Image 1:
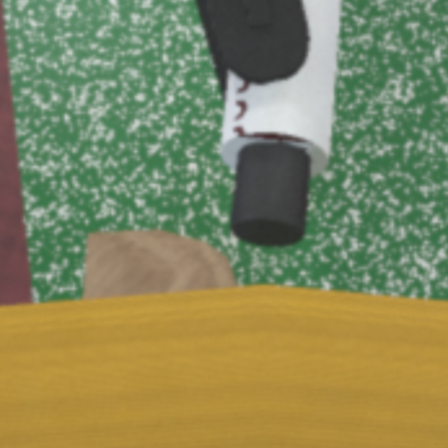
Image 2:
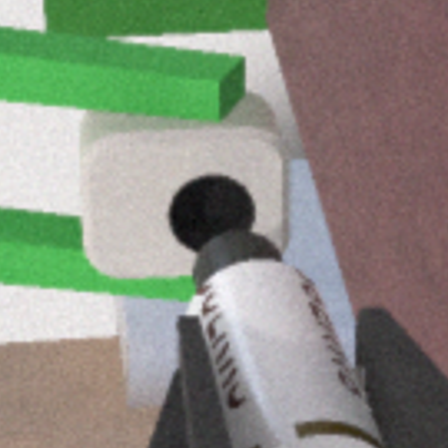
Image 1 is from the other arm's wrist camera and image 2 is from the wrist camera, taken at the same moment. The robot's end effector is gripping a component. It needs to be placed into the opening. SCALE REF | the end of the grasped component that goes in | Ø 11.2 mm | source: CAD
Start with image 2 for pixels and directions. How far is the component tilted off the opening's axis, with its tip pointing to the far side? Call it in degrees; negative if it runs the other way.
-5
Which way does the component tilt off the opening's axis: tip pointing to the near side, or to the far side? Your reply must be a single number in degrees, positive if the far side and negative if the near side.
-5
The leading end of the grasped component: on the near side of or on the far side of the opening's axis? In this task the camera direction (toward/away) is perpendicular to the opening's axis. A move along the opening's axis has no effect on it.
near side
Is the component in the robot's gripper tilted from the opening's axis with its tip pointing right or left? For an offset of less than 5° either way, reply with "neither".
neither
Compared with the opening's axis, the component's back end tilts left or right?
right
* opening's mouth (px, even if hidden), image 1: (273, 357)
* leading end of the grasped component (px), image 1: (267, 233)
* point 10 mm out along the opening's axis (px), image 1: (273, 289)
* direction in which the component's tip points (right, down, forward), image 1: [-0.08, 0.94, -0.33]
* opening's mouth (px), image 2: (212, 215)
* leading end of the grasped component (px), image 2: (237, 268)
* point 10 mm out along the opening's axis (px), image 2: (218, 246)
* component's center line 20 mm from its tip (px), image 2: (267, 358)
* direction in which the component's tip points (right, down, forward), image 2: [-0.12, -0.46, 0.88]
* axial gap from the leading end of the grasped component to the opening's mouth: 1.89 cm
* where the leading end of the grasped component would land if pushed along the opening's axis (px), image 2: (222, 208)
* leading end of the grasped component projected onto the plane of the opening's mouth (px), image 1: (266, 359)
